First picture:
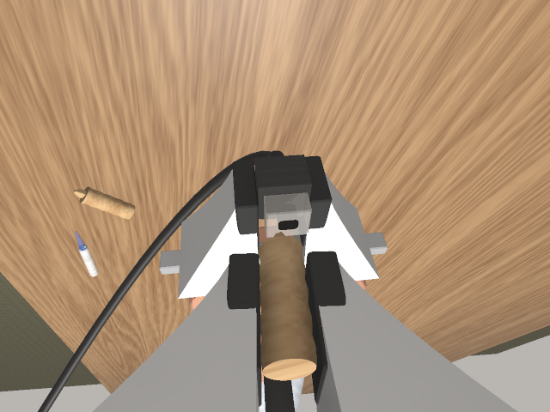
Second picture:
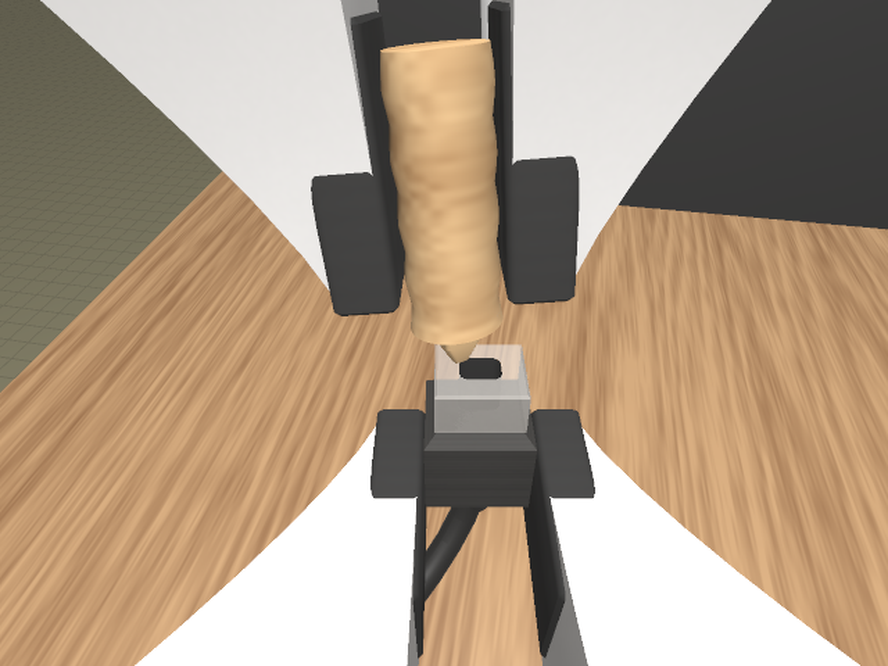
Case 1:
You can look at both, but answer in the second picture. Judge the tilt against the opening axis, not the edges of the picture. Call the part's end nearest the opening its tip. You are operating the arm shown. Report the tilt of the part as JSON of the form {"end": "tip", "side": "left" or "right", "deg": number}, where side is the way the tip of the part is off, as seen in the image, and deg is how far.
{"end": "tip", "side": "right", "deg": 5}
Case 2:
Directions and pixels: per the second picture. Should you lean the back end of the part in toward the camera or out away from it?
toward
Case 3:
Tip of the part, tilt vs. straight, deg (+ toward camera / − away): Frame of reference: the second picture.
7°
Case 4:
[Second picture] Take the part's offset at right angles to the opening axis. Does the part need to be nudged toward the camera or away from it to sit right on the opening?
Away from it
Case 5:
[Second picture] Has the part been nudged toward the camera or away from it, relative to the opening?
Toward it
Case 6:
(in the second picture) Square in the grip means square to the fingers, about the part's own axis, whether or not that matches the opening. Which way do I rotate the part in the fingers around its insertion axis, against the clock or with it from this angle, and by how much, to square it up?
With the clock, 30°
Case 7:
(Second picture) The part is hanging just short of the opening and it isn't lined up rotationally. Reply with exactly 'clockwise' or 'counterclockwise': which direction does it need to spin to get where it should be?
clockwise
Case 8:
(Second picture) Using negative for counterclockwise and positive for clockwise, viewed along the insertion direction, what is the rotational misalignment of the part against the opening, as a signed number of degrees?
-30°
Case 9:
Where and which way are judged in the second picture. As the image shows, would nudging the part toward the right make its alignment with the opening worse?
No
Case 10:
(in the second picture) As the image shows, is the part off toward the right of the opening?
No
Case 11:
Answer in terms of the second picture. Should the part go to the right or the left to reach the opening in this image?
The right
